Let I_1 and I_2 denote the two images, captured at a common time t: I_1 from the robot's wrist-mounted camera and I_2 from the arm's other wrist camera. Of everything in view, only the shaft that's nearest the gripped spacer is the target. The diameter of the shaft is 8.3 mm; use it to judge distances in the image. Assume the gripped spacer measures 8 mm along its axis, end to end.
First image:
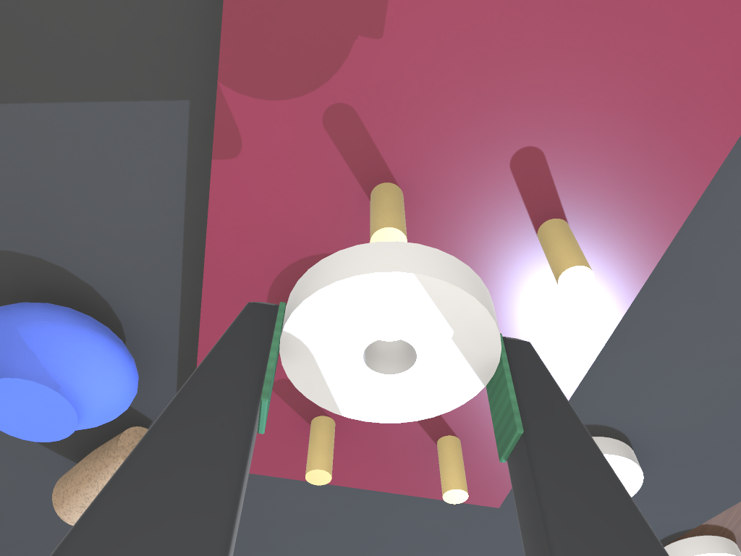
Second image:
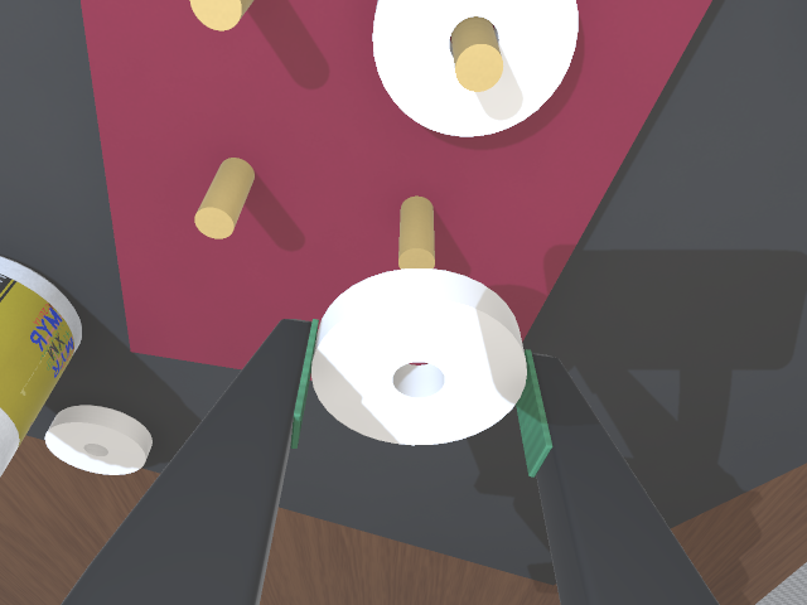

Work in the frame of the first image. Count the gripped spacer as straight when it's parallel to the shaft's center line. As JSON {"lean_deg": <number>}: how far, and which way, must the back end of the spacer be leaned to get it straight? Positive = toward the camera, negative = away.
{"lean_deg": 3}
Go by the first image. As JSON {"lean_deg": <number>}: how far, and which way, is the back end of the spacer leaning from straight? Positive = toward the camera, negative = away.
{"lean_deg": -3}
